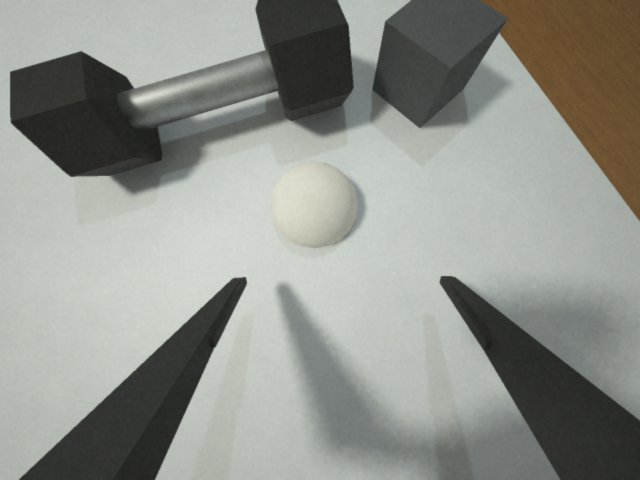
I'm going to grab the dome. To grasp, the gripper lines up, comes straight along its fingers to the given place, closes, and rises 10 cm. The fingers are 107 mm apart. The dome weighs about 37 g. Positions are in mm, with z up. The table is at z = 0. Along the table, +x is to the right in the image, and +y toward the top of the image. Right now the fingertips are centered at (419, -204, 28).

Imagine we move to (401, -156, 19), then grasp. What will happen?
It slips out of the fingers as they lift.

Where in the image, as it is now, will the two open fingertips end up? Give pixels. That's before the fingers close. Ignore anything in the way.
(229, 206) and (395, 203)

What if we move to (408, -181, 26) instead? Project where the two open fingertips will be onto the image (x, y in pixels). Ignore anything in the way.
(232, 240) and (413, 238)

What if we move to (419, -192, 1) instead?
(261, 265) and (420, 264)

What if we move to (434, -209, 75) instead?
(243, 284) and (542, 283)

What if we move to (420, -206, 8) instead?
(259, 284) and (428, 283)

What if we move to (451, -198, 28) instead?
(302, 268) and (497, 267)
